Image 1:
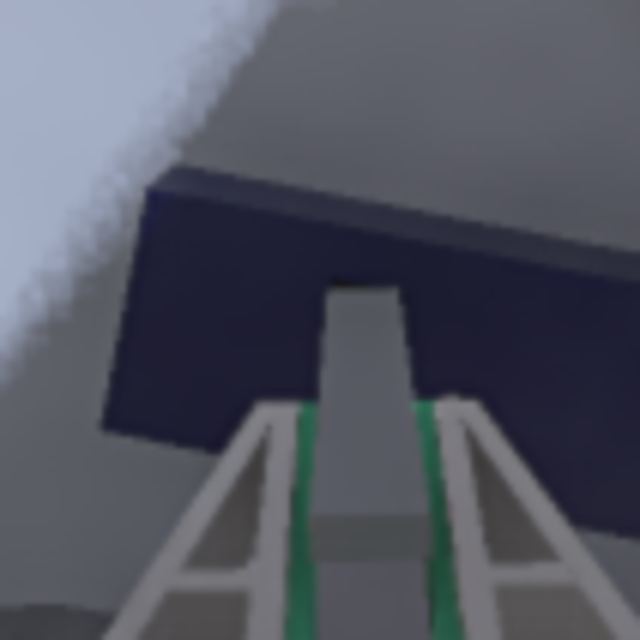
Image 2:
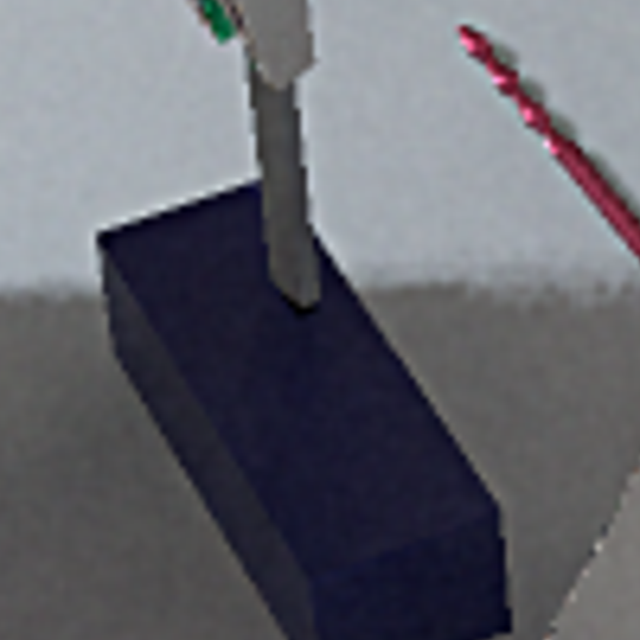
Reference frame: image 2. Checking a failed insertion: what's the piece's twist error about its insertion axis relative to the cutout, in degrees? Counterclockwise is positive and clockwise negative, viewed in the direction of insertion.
12°
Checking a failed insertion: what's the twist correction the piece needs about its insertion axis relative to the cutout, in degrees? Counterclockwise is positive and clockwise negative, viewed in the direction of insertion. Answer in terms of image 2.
-12°
